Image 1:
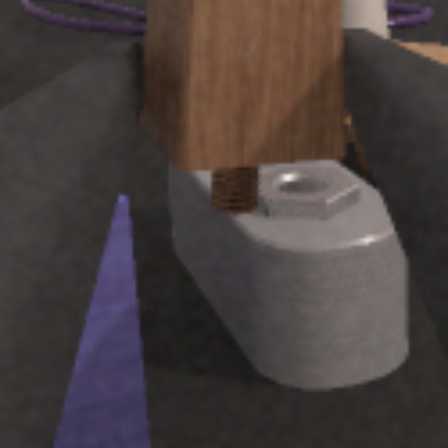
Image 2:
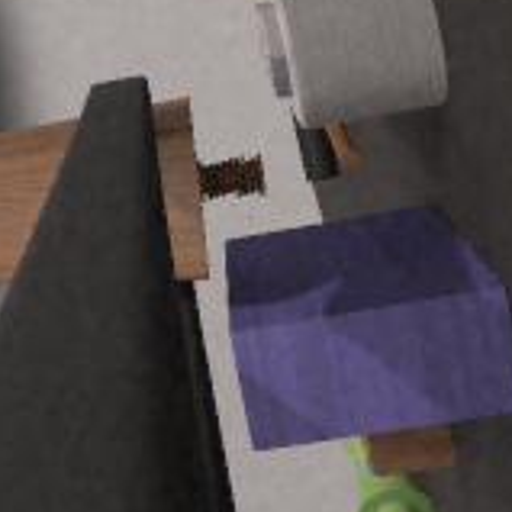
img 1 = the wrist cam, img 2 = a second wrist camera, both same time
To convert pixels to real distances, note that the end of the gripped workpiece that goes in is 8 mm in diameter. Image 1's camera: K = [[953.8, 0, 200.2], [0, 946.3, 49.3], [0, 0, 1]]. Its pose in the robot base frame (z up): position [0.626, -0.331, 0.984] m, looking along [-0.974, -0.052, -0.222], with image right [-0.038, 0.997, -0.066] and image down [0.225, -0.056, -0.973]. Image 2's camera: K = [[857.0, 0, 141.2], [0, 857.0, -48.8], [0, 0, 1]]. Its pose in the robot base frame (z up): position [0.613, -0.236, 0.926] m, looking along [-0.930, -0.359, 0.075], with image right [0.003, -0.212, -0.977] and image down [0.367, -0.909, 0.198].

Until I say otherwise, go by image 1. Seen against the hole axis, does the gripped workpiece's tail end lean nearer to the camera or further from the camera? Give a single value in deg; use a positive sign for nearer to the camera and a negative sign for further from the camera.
0
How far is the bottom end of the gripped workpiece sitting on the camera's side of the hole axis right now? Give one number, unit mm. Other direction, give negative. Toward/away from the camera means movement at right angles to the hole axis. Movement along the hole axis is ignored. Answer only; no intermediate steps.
23.5
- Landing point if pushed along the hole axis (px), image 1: (236, 238)
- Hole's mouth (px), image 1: (302, 182)
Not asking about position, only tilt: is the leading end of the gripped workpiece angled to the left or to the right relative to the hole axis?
Left
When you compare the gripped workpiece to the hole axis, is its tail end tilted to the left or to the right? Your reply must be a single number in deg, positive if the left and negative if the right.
-5
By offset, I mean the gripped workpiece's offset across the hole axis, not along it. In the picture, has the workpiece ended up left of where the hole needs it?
Yes
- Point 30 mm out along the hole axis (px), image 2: (121, 77)
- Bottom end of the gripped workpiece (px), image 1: (234, 205)
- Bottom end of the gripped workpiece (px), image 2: (262, 174)
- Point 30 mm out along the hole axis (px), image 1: (295, 26)
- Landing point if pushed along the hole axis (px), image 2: (293, 169)
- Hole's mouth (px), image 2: (265, 50)
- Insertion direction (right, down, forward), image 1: [0.07, 0.97, 0.22]
